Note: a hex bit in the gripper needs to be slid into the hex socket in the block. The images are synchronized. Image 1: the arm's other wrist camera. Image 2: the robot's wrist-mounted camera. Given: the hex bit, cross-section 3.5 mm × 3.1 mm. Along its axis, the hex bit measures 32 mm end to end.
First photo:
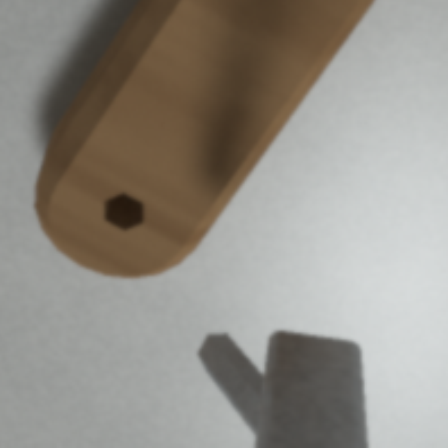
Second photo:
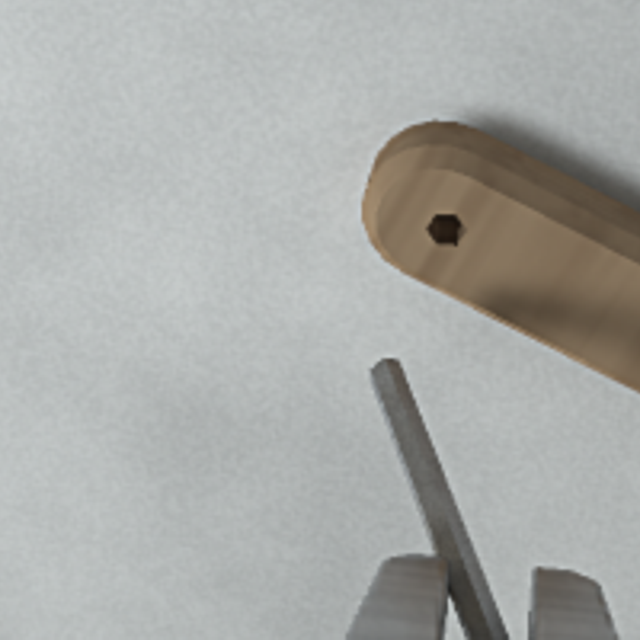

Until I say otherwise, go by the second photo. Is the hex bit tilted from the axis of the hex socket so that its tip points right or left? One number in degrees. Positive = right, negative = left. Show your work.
Tip at (383, 367)
20 mm back along its center line: (459, 565)
If it were straight, that would be at (350, 526)
The difference has a component of 115.2 px right
At about 11.71 px/mm, that's 115.2 / 11.71 = 9.8 mm
Its tail end leans asin(9.8 / 20) = 29° that way, so its tip points left
Final answer: -29

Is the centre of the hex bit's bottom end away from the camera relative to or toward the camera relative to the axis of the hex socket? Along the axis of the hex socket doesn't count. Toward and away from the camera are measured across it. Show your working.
The second photo: tip at (383, 367), hex socket at (446, 229)
The first photo: tip at (216, 351), hex socket at (124, 211)
Let g be the gap along the axis, d the offset away from the second photo's camera, and s the offset to the right in the second photo
s ≈ -3.8 mm
In the second photo it looks 14.0 mm out along the axis: 0.55 g + 0.83 d + 0.02 s = 14.0
In the first photo it looks 10.4 mm across the axis (right is positive): 1.0 d + 0.01 s = 10.4
Solving: g = 9.8 mm, d = 10.4 mm
Final answer: away

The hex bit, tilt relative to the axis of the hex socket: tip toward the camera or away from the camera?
toward

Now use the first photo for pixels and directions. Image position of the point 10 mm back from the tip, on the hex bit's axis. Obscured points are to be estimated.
(249, 392)

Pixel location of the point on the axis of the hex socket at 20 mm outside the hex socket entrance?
(87, 385)

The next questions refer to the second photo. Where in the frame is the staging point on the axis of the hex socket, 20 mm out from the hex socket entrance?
(426, 357)

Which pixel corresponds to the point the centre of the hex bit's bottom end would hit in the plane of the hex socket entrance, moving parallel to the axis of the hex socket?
(395, 306)

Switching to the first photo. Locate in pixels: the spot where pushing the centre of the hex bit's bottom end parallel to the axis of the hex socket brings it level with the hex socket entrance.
(225, 270)
